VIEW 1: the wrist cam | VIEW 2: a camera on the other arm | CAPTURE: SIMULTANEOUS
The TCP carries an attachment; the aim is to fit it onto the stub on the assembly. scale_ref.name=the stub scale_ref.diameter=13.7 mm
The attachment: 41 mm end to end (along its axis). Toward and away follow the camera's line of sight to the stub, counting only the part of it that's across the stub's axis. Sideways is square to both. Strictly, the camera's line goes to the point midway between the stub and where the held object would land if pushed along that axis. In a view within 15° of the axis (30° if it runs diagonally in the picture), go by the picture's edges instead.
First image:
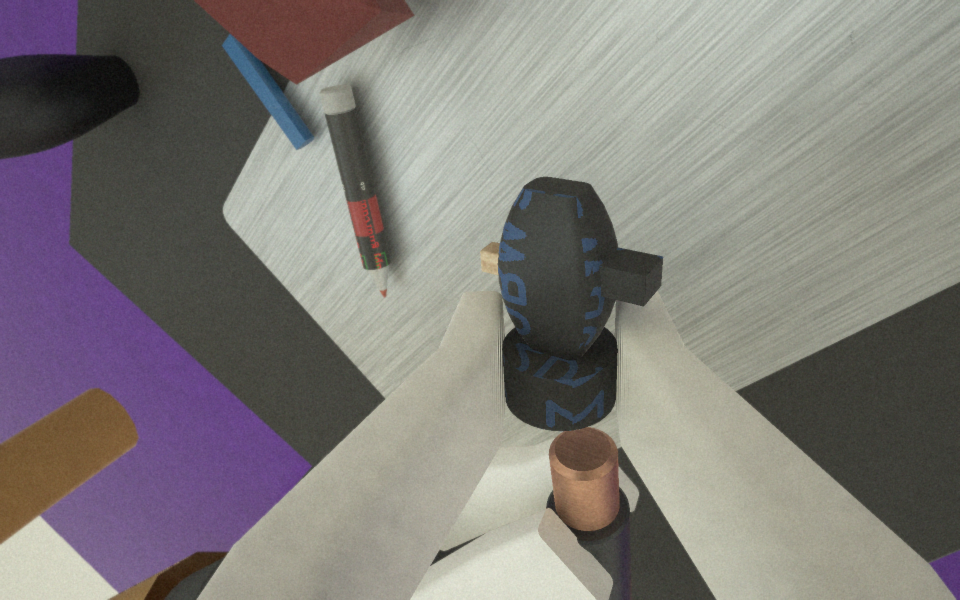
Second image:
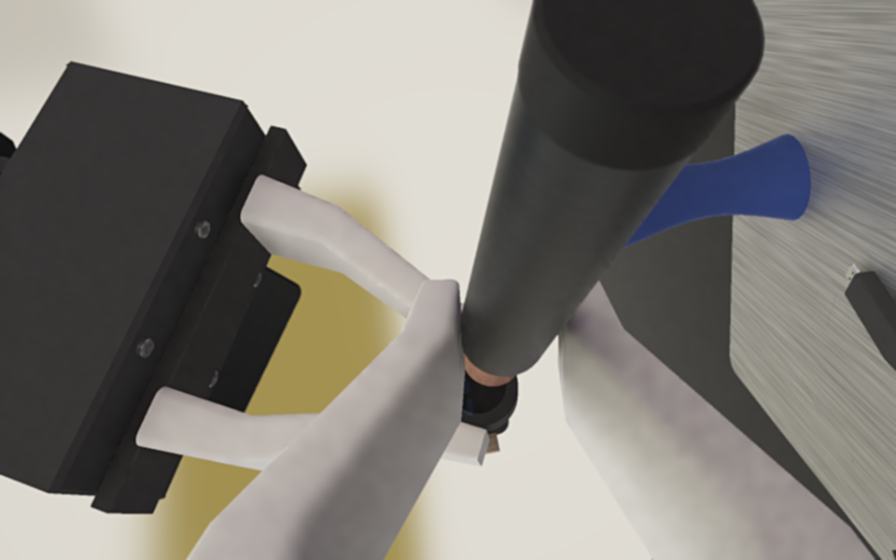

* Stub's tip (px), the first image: (582, 448)
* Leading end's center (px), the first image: (560, 395)
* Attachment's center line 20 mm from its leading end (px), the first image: (558, 302)
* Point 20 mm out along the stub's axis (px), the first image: (576, 376)
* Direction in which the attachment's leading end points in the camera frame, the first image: [0.07, 0.86, 0.50]
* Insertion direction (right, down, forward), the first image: [0.14, 0.78, 0.61]
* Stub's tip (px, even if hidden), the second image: (491, 357)
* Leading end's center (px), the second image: (477, 385)
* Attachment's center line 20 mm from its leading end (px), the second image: (481, 399)
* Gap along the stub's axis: 15.8 mm
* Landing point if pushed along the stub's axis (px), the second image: (484, 370)
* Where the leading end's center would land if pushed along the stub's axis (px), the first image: (565, 451)

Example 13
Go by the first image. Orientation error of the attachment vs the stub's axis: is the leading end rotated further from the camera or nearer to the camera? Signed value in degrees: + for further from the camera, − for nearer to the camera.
-8

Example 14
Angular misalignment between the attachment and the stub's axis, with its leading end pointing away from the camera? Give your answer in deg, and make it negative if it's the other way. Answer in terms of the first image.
-8

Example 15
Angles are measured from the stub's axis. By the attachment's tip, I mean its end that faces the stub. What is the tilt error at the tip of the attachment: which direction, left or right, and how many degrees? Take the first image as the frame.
Left, 4°
